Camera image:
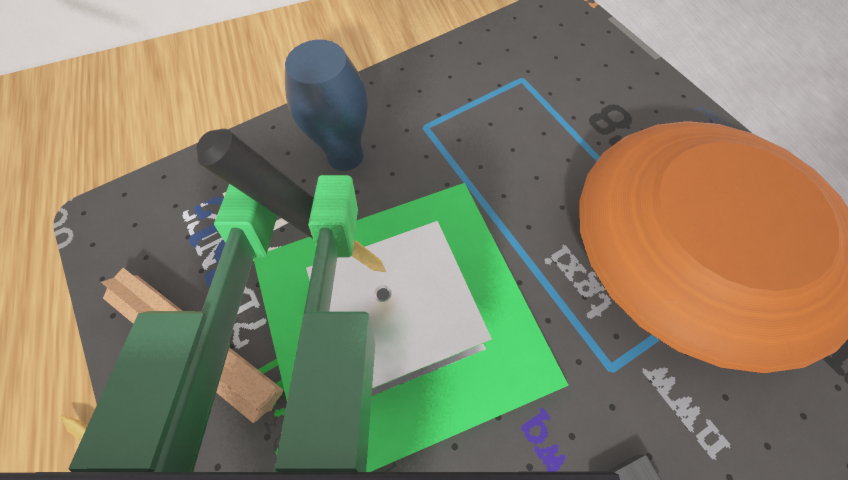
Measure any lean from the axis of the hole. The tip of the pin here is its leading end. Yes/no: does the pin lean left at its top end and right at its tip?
yes
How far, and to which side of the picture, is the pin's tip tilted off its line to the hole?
20° to the right
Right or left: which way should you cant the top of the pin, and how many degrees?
Right, 20 degrees
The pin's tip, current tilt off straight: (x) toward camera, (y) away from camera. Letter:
x
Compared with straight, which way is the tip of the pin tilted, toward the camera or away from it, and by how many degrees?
Toward the camera, 8°
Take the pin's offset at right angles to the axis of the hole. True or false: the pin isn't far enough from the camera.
False
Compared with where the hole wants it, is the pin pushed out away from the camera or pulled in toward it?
Pushed out
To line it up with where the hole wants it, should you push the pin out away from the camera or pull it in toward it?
Pull in
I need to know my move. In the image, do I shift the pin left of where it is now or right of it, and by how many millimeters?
Left of it, 4 mm
